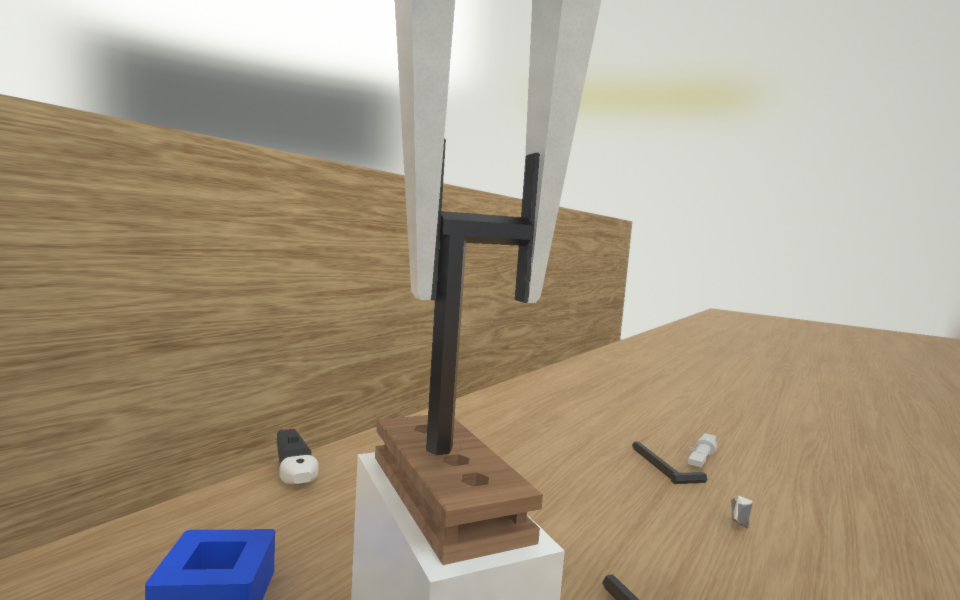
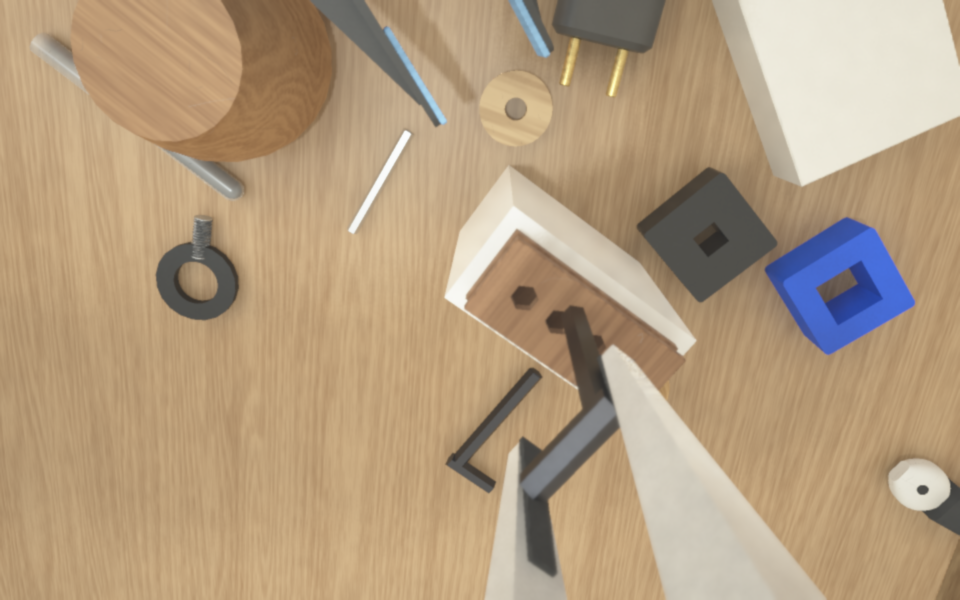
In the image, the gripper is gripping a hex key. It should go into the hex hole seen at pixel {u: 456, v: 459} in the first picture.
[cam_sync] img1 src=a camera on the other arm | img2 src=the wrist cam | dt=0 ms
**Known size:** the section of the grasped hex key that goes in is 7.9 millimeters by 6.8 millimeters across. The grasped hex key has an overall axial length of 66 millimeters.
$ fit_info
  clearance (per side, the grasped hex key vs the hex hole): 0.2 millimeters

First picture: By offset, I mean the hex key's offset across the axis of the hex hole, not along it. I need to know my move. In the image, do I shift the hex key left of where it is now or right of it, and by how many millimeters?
Right of it, 5 mm
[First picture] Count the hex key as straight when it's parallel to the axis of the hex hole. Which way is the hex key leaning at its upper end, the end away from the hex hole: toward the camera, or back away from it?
Toward the camera
